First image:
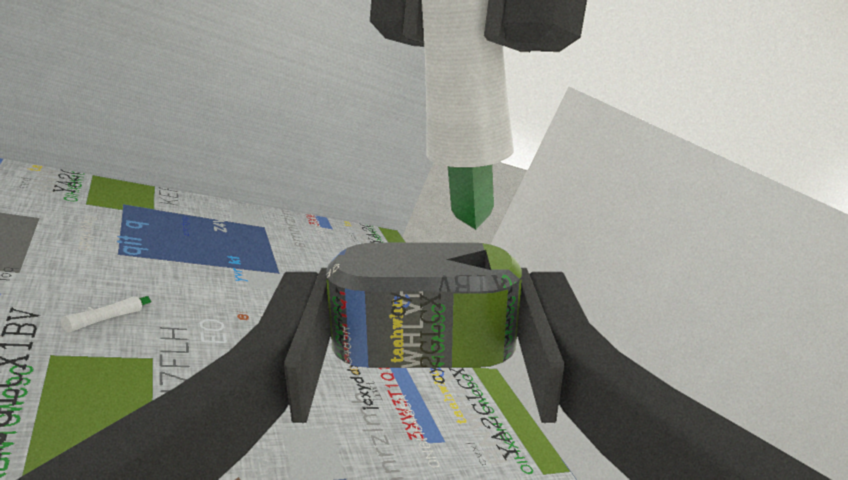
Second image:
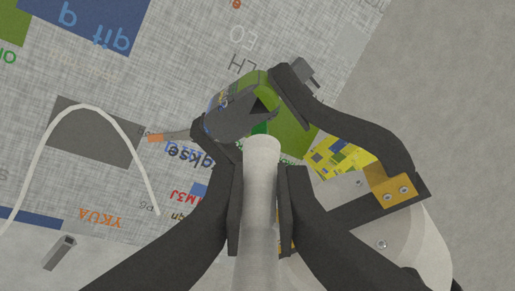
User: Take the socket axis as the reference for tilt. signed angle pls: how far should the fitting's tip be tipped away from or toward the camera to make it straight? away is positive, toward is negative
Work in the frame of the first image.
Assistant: -7°
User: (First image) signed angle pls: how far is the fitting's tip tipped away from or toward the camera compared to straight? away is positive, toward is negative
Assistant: +7°
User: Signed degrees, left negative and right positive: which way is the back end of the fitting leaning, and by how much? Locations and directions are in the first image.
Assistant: -5°
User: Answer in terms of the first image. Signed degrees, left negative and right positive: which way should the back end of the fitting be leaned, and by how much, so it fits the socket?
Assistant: +5°
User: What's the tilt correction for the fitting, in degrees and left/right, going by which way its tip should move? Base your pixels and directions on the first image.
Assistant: 5° left
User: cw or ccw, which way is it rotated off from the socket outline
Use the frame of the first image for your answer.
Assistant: cw
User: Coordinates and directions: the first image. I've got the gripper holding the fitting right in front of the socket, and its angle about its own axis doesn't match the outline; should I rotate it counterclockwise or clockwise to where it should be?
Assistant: Rotate it 30° counterclockwise.
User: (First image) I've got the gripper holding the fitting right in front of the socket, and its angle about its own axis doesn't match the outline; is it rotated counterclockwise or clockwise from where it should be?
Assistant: It's rotated 30° clockwise from where it should be.
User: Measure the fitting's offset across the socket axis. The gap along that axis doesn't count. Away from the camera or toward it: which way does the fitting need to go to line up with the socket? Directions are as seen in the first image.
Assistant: away
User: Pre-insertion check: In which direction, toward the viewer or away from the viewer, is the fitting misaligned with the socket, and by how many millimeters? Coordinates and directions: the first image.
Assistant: Toward the viewer, 3.3 mm
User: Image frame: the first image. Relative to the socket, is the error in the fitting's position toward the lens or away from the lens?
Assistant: Toward the lens
